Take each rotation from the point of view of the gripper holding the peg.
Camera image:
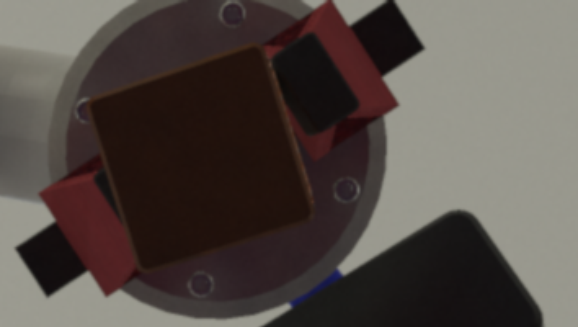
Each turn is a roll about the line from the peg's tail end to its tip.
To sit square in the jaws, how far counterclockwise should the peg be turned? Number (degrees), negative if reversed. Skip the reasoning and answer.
-15

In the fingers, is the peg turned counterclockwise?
Yes
